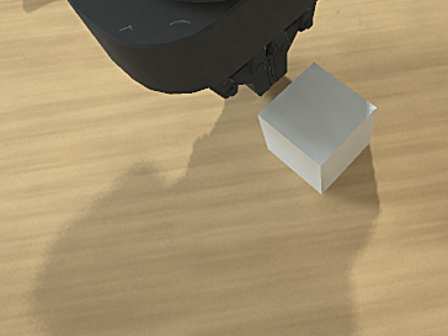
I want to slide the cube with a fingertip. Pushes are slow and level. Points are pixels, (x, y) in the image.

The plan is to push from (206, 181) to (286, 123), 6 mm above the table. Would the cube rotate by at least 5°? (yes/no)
yes
